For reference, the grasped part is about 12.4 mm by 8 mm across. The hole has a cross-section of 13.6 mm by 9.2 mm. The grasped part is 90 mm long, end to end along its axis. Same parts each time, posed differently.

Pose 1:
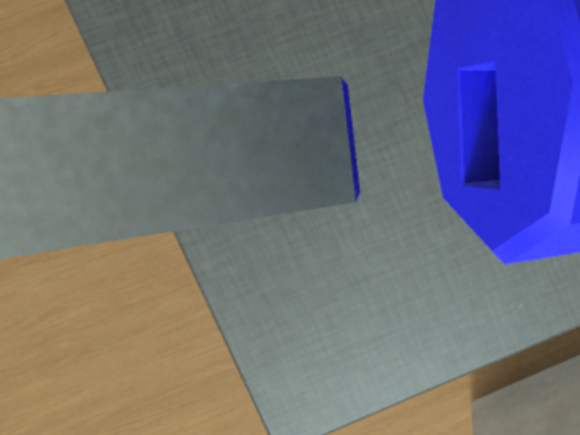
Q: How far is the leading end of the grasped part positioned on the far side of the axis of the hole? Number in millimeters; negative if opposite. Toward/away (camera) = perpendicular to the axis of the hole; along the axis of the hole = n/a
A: -1.3

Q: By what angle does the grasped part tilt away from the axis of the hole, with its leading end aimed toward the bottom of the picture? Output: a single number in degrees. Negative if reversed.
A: -3

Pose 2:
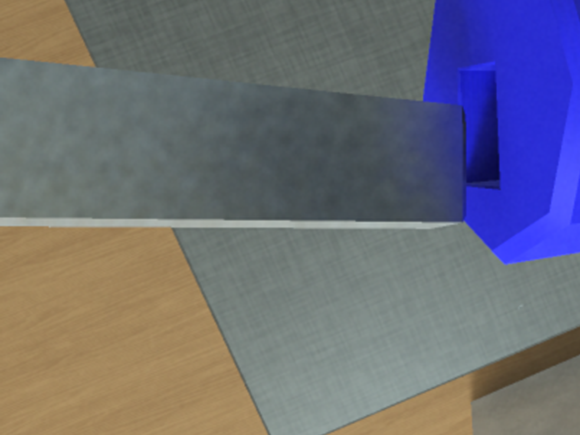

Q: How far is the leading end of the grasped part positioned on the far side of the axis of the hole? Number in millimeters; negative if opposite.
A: -2.3

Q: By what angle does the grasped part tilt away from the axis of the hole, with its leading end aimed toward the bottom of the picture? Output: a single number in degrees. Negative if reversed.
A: 7

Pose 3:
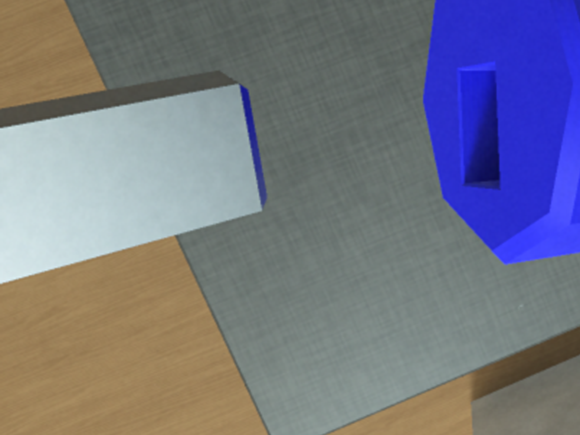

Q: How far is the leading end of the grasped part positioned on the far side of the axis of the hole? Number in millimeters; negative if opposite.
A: -0.5

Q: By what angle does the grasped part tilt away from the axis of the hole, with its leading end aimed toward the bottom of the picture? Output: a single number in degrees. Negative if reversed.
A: -11

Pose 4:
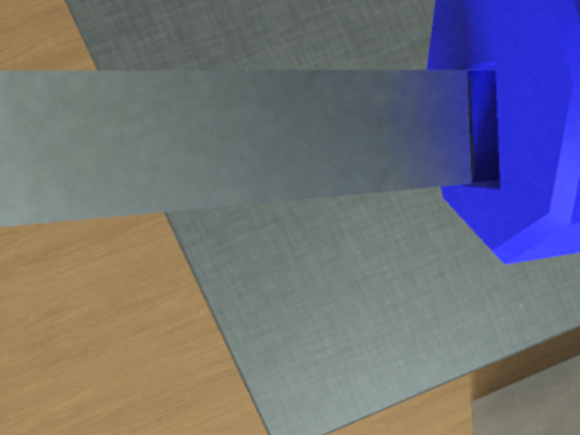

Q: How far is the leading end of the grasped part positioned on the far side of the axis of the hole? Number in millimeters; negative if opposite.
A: 0.0

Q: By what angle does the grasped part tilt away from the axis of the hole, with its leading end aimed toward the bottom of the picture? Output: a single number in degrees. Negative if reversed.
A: 0

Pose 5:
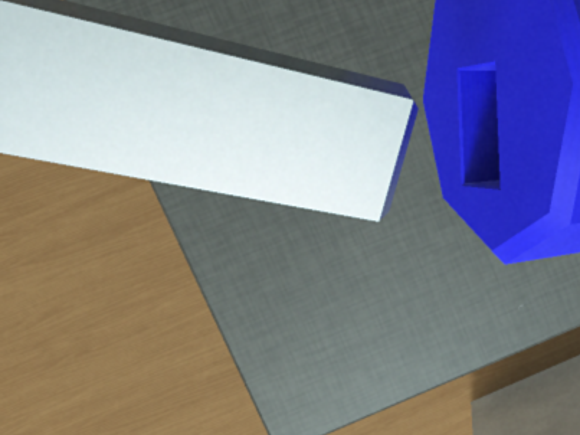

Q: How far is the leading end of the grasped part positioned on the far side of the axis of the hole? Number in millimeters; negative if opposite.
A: -5.2

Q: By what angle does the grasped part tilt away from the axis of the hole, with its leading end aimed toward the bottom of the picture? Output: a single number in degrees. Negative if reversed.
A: 16

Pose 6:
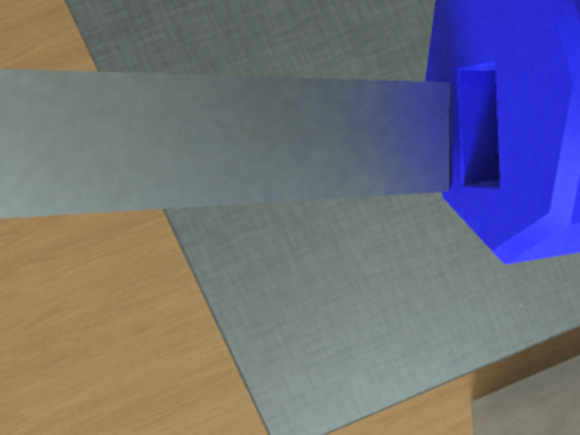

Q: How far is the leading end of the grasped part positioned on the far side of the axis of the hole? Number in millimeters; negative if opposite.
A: 4.4

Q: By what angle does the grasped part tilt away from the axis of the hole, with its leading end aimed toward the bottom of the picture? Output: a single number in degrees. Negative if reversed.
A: 2

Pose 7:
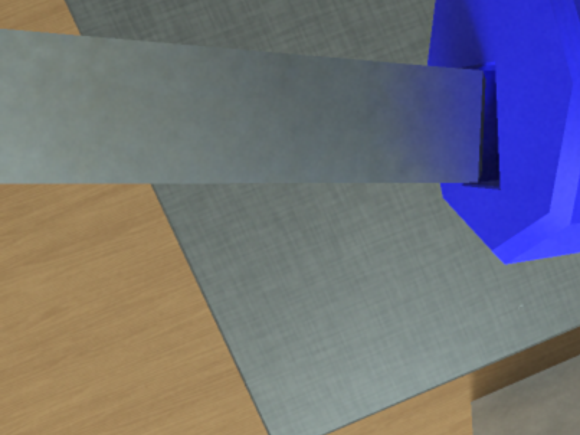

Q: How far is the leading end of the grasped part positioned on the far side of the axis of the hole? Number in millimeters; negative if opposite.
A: 0.5

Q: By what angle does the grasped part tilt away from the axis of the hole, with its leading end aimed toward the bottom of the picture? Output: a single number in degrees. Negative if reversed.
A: 5

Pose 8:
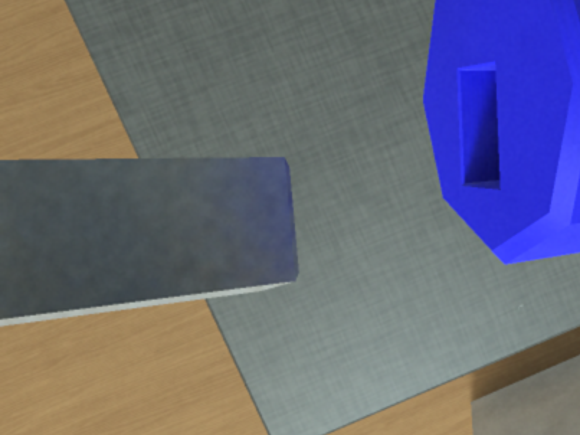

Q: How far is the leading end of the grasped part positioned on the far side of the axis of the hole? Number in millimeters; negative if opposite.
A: 4.1

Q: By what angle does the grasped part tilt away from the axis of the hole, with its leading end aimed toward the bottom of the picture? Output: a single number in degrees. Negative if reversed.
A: 3
